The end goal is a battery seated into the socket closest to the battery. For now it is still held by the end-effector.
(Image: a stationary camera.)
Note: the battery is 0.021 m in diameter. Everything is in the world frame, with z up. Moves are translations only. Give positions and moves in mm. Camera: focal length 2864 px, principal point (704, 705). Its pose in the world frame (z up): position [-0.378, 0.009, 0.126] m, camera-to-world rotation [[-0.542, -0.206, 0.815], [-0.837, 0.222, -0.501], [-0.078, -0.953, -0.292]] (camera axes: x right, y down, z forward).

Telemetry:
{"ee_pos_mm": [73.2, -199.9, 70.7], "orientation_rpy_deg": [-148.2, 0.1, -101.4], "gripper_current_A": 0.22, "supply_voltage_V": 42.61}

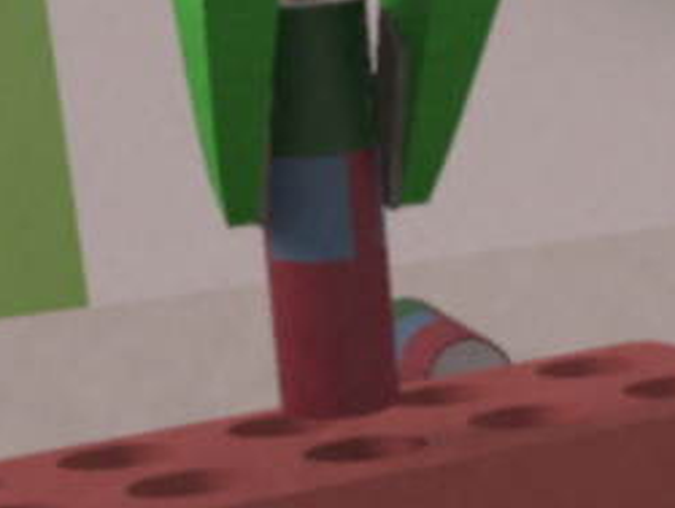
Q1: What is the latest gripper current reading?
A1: 0.22 A
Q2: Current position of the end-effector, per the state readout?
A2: [73.2, -199.9, 70.7]
